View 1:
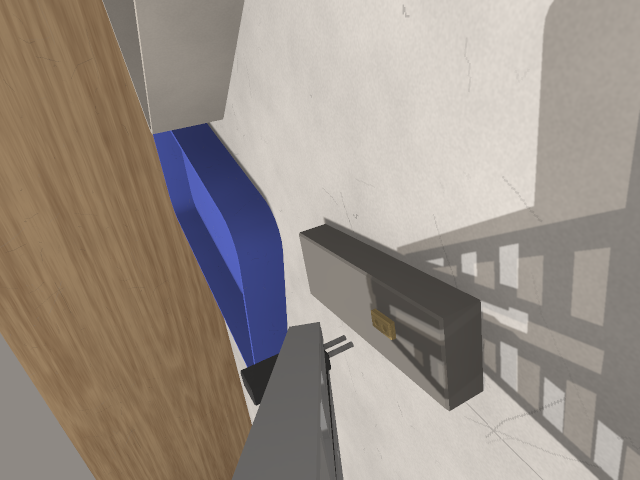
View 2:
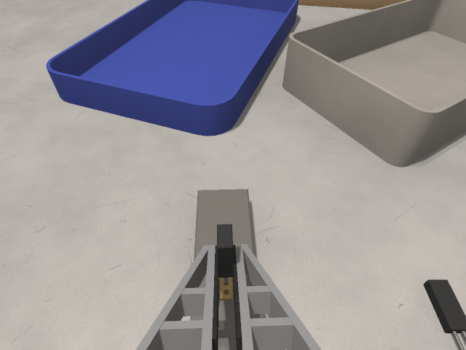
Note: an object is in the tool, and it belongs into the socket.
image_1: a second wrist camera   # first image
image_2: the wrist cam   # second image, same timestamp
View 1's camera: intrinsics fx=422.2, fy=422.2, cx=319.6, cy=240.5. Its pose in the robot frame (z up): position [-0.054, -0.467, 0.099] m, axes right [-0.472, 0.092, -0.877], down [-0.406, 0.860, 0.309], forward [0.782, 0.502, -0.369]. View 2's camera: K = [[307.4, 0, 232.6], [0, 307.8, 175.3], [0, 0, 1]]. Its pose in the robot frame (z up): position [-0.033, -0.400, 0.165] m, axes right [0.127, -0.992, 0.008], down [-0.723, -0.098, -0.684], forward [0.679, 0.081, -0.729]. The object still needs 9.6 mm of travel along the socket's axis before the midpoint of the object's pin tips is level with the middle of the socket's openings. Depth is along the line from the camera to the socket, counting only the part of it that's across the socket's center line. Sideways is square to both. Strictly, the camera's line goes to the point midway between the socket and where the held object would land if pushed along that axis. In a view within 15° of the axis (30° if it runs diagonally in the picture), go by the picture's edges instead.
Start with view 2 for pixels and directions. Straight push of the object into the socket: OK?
Yes. It's lined up and straight, so guide it straight in.
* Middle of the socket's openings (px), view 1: (380, 325)
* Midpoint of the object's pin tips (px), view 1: (348, 340)
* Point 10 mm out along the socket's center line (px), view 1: (346, 340)
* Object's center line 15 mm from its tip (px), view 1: (294, 366)
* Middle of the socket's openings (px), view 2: (226, 287)
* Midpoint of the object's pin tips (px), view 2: (226, 276)
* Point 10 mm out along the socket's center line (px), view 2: (225, 275)
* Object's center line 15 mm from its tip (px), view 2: (225, 255)
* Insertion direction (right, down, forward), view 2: [-0.01, 0.68, 0.73]
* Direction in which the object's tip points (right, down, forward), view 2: [0.00, 0.68, 0.73]
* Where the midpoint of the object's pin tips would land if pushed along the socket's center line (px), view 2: (226, 287)
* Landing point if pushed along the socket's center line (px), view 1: (380, 325)
